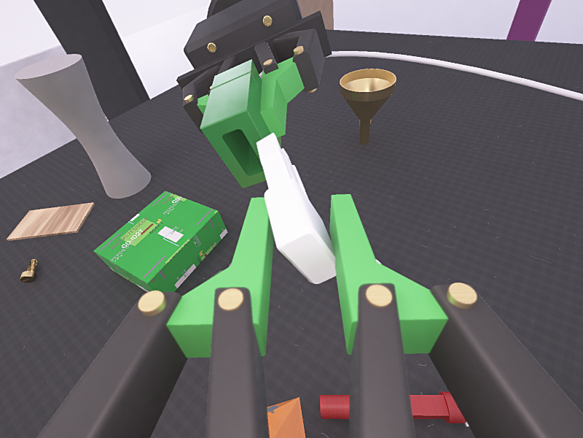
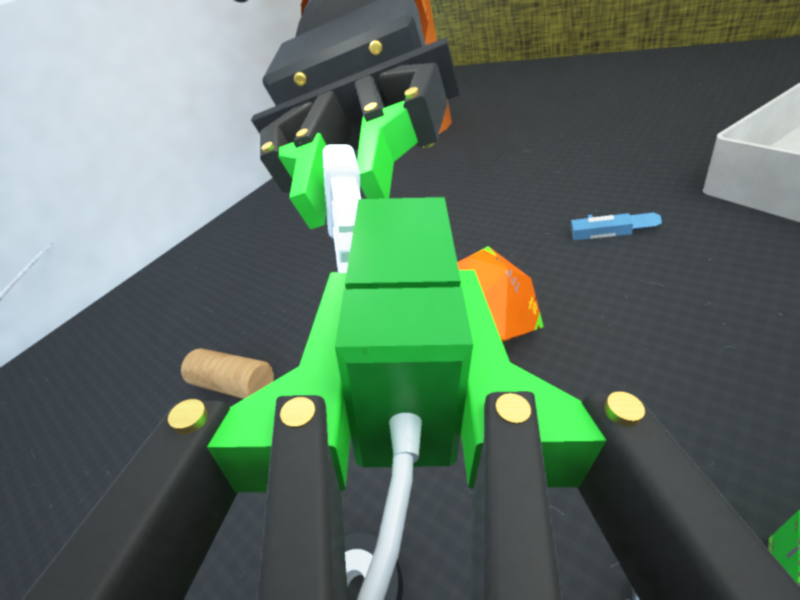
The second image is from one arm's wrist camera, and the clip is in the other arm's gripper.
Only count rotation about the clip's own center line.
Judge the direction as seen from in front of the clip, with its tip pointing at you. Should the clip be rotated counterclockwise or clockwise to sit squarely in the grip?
Counterclockwise
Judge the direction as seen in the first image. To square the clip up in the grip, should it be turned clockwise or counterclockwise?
Clockwise
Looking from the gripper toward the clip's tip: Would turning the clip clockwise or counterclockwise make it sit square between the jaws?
Clockwise
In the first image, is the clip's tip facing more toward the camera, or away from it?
Away
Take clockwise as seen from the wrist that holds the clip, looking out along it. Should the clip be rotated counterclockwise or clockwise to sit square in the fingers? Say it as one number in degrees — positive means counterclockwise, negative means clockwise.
-24
